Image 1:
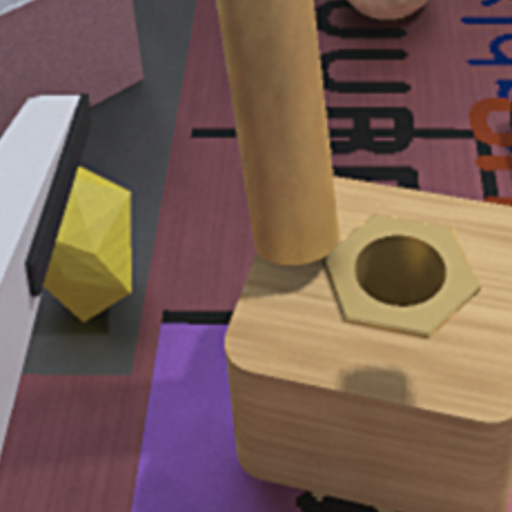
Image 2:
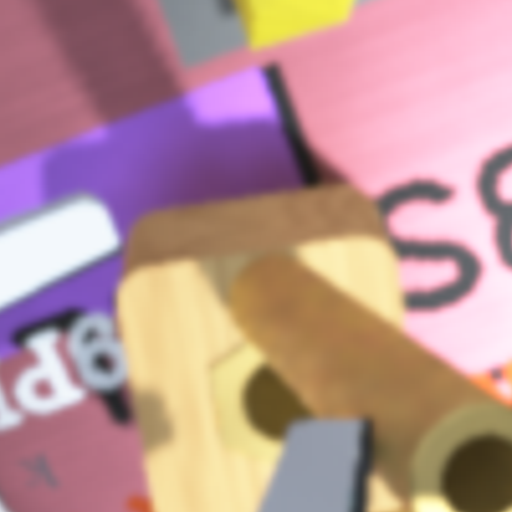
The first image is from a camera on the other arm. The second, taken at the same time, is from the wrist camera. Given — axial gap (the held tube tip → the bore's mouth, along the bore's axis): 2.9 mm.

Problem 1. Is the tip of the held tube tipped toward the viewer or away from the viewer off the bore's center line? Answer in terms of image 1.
Toward
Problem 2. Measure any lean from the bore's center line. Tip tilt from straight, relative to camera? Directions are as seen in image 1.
12.0° toward the camera.
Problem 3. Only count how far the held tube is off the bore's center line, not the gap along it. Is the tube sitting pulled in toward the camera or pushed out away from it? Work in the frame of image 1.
Pushed out away from the camera, 3.9 mm.
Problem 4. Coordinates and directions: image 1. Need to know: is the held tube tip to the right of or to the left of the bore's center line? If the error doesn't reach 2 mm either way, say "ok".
Left
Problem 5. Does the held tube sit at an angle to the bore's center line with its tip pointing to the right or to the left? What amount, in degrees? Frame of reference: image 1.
Right, 5.3°
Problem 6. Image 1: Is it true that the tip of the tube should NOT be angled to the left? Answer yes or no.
no
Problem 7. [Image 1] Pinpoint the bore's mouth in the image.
(400, 269)
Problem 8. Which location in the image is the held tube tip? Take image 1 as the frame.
(296, 238)
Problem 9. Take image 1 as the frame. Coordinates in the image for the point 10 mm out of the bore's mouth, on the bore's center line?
(402, 228)
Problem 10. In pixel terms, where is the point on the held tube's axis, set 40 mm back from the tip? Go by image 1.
(267, 21)
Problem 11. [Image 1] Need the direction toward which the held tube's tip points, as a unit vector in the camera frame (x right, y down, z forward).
[0.11, 0.89, 0.44]
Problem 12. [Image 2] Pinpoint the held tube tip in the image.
(275, 300)
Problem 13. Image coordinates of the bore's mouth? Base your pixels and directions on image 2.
(289, 399)
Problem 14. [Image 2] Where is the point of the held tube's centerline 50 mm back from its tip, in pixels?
(361, 374)
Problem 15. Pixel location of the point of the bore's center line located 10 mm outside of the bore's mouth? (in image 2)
(292, 426)
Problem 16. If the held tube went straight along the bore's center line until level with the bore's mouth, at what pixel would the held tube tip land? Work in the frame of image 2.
(274, 294)
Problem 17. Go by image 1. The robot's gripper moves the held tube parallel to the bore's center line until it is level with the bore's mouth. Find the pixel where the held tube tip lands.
(297, 250)
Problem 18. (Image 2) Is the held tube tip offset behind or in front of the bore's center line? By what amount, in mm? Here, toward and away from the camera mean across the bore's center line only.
In front, 17.6 mm
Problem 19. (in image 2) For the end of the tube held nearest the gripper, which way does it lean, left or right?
right
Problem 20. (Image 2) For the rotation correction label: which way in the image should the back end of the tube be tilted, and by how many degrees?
Left, 10.4°
